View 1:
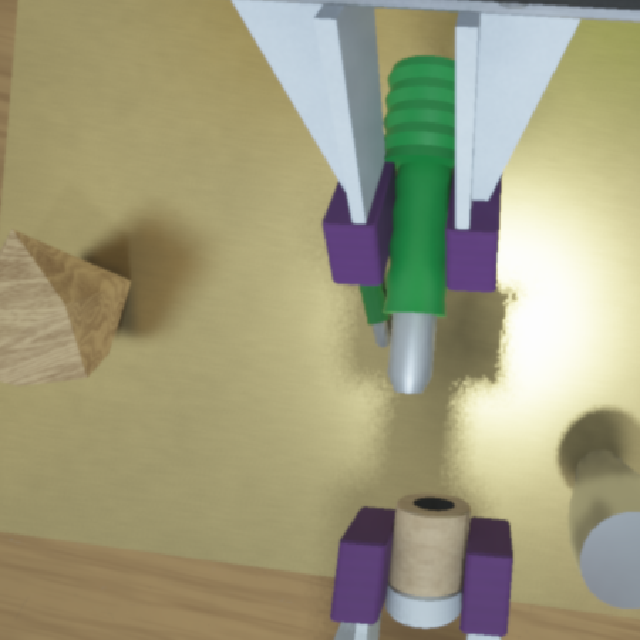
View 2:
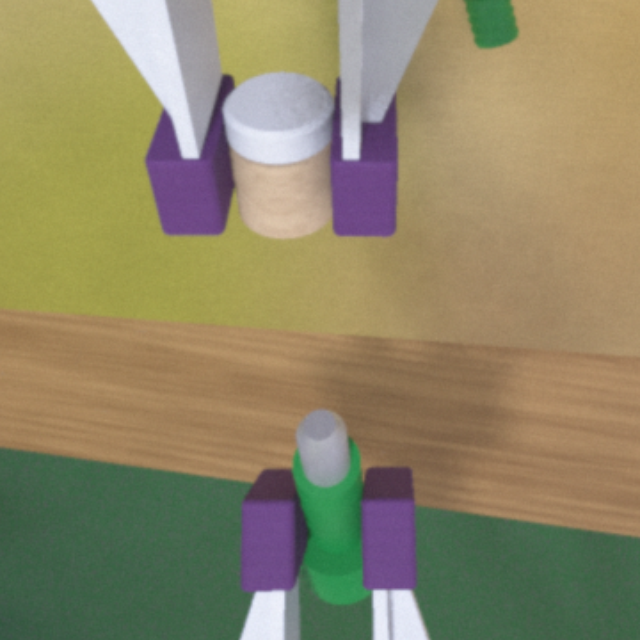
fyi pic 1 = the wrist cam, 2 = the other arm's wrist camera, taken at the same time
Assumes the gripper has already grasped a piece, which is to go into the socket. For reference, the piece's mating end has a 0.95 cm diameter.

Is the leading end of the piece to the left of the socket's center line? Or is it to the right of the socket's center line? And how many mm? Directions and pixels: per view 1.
Left, 8.5 mm

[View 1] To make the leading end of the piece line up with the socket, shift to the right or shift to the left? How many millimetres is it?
Right, 8.5 mm

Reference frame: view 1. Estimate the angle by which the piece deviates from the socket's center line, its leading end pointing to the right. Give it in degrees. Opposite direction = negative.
2

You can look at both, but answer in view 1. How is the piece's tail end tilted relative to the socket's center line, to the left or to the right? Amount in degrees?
Left, 2 deg

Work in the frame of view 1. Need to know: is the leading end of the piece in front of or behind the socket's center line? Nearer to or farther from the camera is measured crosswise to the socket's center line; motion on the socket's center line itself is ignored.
In front

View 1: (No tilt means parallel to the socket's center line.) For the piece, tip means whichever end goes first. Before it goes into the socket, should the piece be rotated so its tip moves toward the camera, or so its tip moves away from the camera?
It should be rotated so its tip moves away from the camera.

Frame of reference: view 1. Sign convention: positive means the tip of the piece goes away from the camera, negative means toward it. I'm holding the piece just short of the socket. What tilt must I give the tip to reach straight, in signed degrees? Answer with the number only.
4
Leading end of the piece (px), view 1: [408, 392]
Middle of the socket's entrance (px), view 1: [434, 503]
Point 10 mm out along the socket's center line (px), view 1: [438, 461]
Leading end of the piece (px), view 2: [319, 424]
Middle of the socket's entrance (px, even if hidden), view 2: [288, 203]
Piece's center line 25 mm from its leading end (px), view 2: [329, 480]
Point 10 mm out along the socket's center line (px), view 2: [291, 240]
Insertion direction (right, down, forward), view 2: [0.01, -0.77, -0.64]
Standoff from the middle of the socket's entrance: 29.7 mm
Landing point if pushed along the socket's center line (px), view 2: [311, 326]
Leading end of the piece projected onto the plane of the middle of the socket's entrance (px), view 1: [391, 543]

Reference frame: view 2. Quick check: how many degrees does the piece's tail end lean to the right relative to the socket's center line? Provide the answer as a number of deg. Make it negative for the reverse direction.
3

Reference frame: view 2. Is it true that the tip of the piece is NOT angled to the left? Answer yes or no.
no
